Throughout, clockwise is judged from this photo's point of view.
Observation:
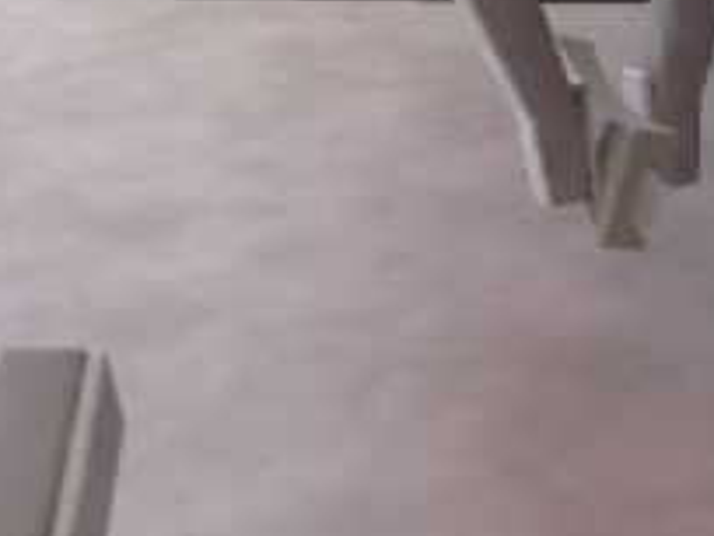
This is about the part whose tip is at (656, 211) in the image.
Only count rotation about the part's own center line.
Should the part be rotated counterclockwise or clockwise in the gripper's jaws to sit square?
Counterclockwise
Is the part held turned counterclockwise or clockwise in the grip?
Clockwise
